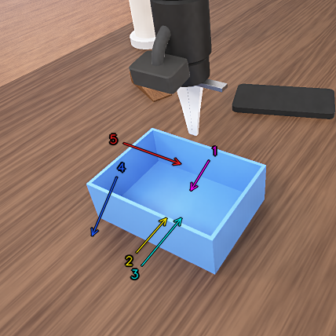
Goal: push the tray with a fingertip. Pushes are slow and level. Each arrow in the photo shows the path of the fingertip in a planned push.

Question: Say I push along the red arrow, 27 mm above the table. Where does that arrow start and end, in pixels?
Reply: From [123, 143] to [180, 163]

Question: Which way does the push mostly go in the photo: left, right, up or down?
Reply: right

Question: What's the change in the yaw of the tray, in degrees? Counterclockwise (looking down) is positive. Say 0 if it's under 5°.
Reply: -18
